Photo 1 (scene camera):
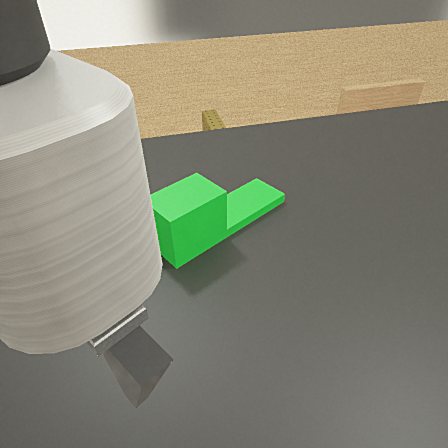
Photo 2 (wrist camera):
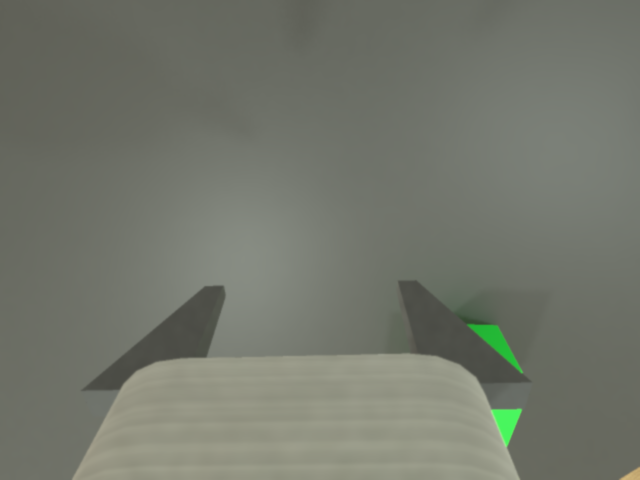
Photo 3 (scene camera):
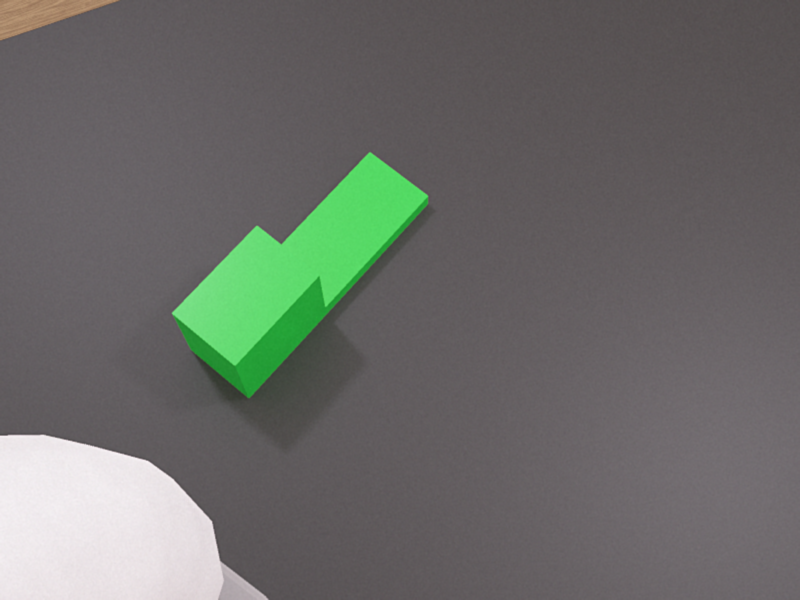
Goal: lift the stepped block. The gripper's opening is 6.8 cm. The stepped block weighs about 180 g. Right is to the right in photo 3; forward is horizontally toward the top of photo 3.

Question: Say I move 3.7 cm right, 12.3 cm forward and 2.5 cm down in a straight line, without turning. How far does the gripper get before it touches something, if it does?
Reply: All the way
